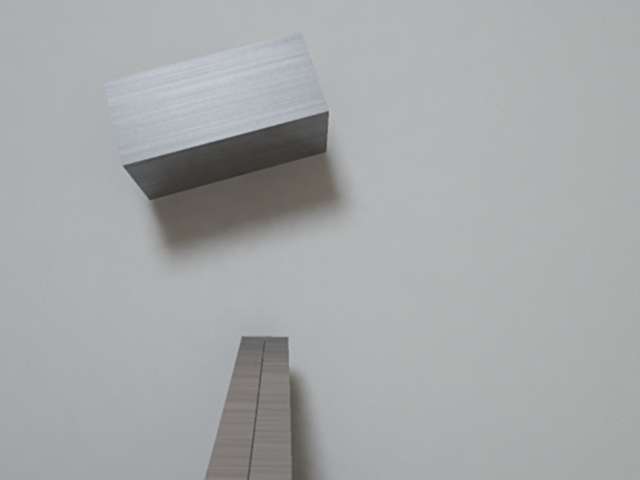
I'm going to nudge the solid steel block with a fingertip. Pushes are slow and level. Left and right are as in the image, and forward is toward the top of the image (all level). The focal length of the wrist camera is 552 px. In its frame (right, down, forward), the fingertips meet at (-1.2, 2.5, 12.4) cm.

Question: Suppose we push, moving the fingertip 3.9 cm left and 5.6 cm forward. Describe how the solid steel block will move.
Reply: It slides, and turns clockwise by about 40° (seen from above).

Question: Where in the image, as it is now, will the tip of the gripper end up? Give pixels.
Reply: (117, 122)

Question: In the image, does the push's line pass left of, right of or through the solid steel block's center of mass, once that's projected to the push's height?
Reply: Left of it
